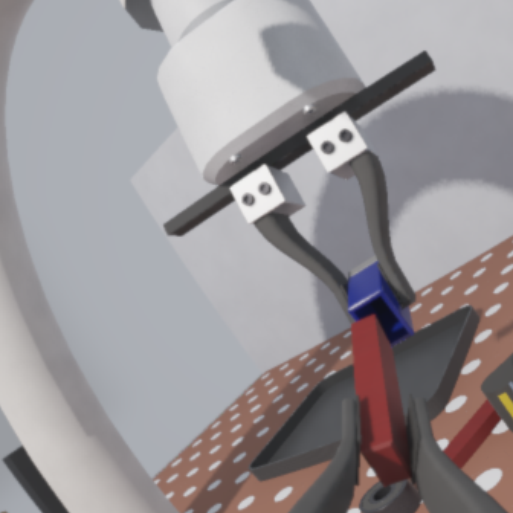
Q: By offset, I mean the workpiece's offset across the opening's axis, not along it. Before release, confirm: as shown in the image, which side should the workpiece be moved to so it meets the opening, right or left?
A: Right
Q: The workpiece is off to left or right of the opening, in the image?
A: Left
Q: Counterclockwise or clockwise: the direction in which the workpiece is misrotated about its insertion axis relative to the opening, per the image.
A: clockwise
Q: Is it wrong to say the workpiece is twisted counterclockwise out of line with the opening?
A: Yes
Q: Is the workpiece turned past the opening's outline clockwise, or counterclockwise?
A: clockwise
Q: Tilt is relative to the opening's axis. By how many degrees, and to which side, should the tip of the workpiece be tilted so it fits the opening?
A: 1.9° to the right
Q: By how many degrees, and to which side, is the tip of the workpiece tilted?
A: 1.9° to the left
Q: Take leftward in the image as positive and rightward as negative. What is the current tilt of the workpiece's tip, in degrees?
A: 1.9°
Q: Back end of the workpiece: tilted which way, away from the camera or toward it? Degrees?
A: Away from the camera, 2.5°
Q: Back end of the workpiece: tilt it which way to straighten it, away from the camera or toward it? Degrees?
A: Toward the camera, 2.5°
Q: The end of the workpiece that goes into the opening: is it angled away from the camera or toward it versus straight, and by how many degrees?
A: Toward the camera, 2.5°
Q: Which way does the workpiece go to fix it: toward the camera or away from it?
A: Toward the camera, 3.9 mm.
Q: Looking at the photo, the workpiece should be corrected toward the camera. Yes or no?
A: Yes
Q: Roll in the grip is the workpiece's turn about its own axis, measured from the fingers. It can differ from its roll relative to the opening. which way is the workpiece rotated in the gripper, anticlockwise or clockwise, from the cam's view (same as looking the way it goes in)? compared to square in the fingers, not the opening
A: anticlockwise
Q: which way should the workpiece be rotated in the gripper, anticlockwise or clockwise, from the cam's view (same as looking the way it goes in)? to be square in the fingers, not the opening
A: clockwise
